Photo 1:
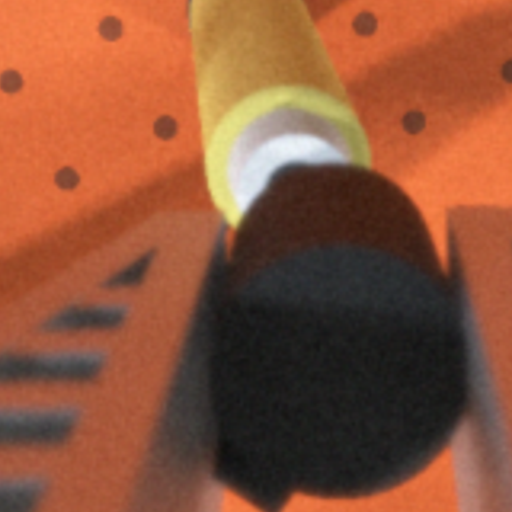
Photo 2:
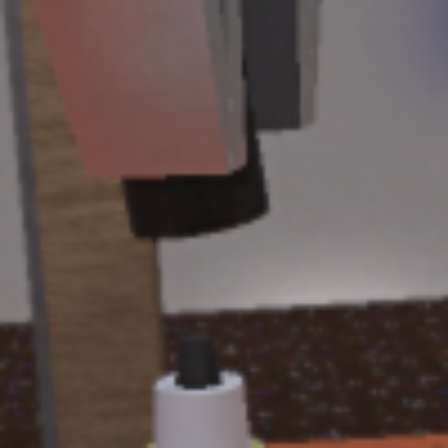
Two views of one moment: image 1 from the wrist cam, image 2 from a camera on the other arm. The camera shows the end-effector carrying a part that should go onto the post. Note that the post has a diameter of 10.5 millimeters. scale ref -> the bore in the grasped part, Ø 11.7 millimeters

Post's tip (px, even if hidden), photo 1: (301, 209)
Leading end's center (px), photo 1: (332, 262)
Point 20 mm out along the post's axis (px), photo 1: (323, 289)
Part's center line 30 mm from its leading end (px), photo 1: (340, 371)
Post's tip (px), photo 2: (196, 337)
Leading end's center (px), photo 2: (200, 222)
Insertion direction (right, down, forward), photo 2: [0.06, 0.95, 0.30]
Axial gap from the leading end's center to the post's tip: 12 mm
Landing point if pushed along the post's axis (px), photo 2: (207, 335)
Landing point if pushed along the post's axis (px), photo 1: (318, 216)
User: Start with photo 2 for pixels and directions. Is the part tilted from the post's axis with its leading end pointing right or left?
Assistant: Right
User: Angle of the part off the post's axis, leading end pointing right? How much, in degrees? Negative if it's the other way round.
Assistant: 7
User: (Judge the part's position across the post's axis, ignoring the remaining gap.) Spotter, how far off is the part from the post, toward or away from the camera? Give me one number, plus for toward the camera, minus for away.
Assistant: -1 mm
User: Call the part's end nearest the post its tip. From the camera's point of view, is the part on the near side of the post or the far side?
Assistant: The far side.
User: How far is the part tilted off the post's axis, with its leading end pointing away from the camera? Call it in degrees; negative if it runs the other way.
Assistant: 1
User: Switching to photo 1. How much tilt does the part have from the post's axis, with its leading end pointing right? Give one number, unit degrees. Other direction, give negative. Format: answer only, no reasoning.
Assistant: 3
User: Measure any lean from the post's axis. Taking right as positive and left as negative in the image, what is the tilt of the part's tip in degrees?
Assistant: 3°
